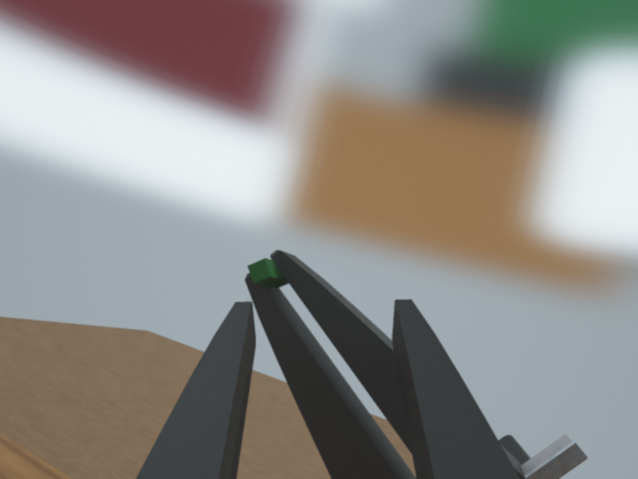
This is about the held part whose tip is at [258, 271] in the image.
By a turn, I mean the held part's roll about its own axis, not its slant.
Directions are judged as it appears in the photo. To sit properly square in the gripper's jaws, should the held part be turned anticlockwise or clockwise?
anticlockwise
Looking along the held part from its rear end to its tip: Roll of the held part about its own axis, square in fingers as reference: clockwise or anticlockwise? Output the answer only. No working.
anticlockwise
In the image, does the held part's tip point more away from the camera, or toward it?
toward
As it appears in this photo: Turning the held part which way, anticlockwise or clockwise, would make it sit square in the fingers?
anticlockwise
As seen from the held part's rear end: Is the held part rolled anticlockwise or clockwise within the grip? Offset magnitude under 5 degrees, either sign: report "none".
anticlockwise
